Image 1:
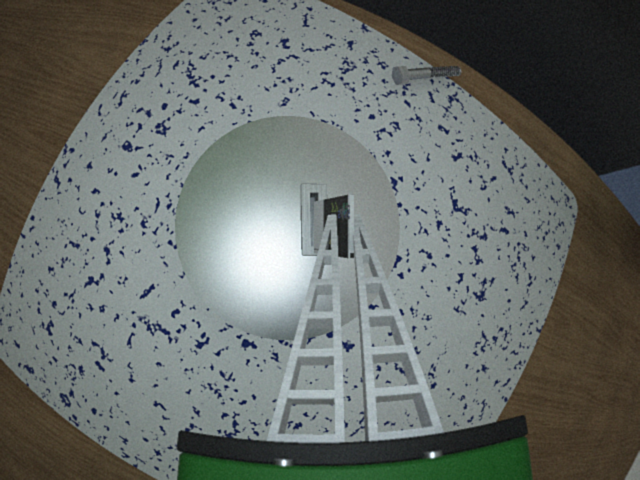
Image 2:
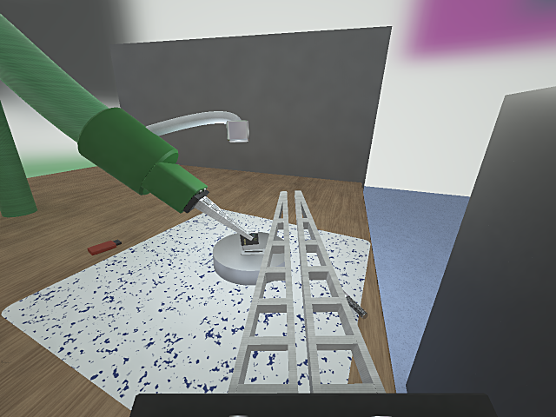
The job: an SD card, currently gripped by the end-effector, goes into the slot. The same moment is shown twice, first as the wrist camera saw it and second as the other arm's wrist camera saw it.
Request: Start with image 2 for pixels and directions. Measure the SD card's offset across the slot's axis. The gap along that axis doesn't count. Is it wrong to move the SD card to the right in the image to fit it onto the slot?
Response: No

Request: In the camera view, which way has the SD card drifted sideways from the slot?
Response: To the left

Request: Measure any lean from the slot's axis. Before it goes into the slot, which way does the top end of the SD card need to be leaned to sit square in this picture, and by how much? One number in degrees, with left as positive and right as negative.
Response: -4°

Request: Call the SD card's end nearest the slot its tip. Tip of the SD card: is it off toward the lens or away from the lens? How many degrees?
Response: Away from the lens, 16°

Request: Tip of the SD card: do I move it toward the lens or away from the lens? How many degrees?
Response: Toward the lens, 16°

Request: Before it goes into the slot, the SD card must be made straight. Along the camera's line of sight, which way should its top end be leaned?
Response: Away from the camera
